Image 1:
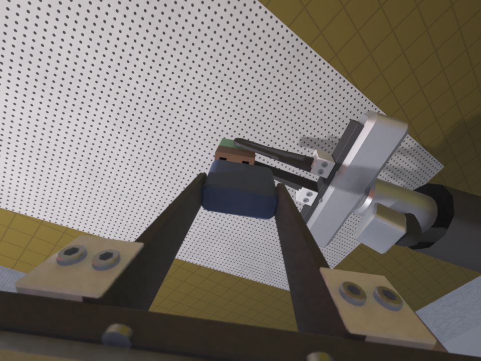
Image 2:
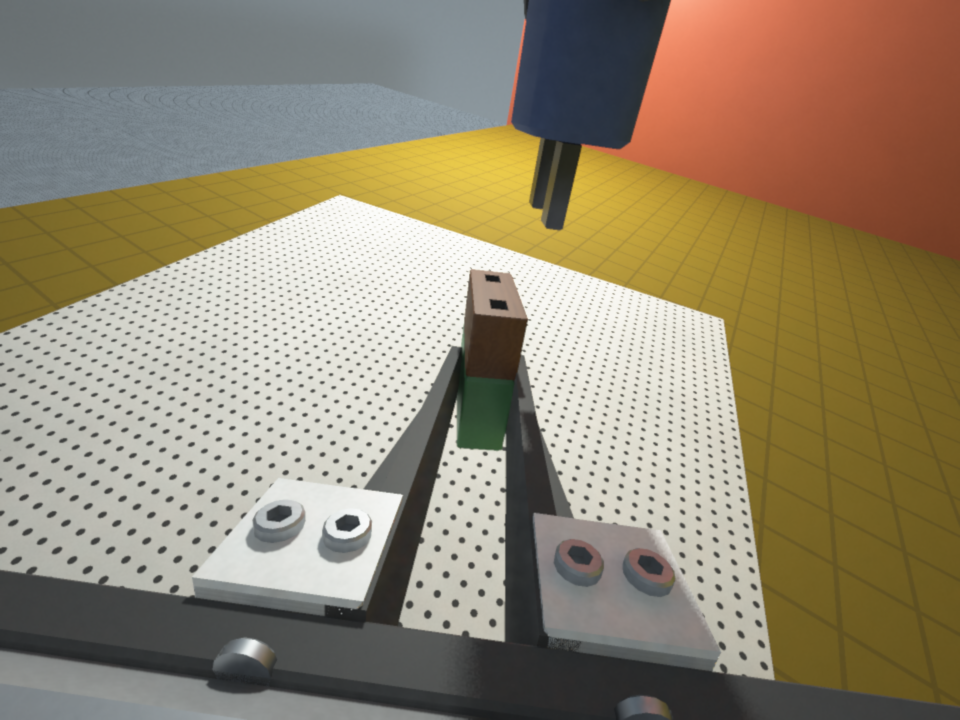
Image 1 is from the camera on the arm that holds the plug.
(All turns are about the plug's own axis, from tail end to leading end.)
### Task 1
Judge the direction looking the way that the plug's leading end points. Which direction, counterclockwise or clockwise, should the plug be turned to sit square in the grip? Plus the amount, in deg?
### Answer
Counterclockwise, 3°
